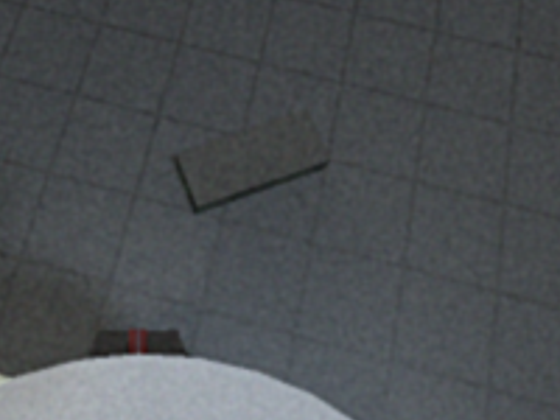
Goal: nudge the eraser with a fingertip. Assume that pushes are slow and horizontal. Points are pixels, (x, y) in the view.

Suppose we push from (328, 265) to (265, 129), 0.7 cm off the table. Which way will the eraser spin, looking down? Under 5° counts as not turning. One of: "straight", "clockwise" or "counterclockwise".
counterclockwise
